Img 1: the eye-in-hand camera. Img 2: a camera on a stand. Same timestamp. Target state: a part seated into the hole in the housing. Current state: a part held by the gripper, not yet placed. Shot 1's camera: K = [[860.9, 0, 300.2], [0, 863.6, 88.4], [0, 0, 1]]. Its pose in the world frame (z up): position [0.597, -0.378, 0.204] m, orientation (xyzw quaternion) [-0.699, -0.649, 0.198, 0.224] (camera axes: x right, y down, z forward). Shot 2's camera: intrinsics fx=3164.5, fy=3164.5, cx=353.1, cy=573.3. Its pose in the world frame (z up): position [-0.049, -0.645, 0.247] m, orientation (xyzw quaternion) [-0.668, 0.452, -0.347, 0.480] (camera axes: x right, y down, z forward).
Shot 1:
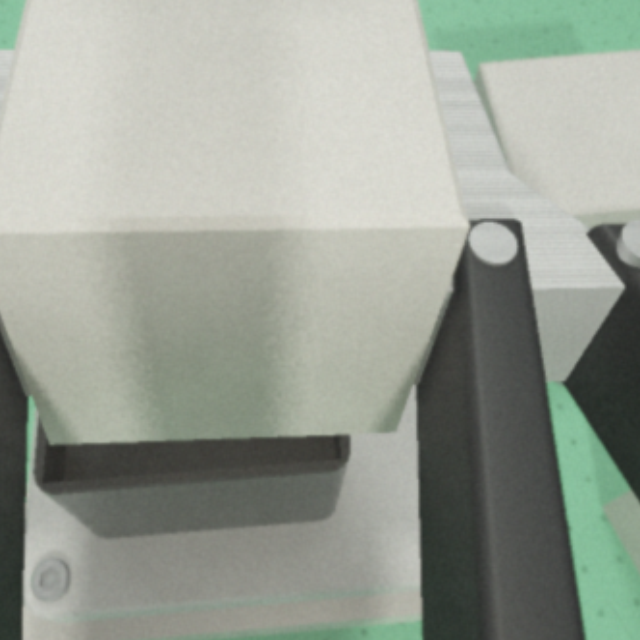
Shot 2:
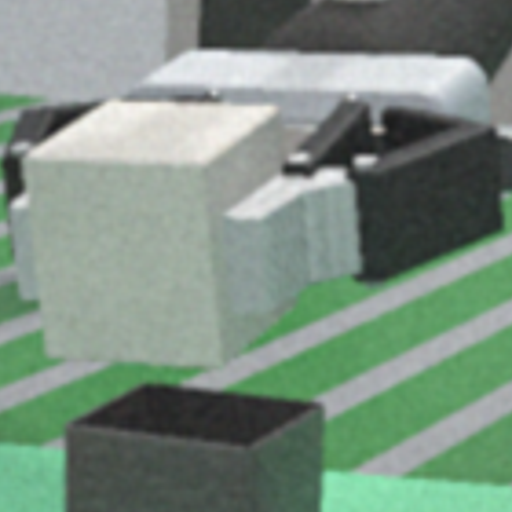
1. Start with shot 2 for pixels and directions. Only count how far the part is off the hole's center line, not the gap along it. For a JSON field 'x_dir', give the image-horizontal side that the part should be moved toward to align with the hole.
right
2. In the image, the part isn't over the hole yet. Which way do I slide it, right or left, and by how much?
Right, 5 mm
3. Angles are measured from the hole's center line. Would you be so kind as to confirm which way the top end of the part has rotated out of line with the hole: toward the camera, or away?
Toward
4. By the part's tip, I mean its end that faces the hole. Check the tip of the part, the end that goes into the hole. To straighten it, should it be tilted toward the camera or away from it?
Toward the camera
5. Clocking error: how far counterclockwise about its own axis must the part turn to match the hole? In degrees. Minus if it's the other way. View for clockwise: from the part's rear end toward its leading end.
1
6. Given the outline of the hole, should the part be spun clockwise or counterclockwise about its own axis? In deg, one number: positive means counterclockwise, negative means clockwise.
1
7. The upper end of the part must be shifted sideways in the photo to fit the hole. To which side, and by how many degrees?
Right, 7°
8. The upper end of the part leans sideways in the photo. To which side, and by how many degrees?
Left, 7°
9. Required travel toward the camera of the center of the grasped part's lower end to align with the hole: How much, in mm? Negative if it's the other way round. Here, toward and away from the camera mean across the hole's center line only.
4
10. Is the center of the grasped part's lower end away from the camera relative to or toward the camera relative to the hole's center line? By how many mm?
4 mm away
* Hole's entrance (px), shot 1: (192, 325)
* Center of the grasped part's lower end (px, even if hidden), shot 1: (226, 288)
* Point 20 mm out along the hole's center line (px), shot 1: (179, 272)
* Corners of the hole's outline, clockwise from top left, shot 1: (65, 211), (316, 195), (342, 459), (42, 483)
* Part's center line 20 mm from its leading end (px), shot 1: (226, 199)
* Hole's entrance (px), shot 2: (196, 413)
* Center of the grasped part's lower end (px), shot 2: (174, 332)
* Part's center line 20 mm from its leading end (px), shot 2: (165, 242)
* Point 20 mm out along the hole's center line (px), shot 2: (198, 321)
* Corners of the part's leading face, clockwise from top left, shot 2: (52, 358), (131, 297), (293, 306), (220, 369)
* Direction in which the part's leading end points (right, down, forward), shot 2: [0.08, 0.91, 0.41]
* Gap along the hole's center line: 17 mm
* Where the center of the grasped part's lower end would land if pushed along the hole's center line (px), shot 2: (173, 409)
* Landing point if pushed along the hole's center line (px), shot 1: (232, 331)
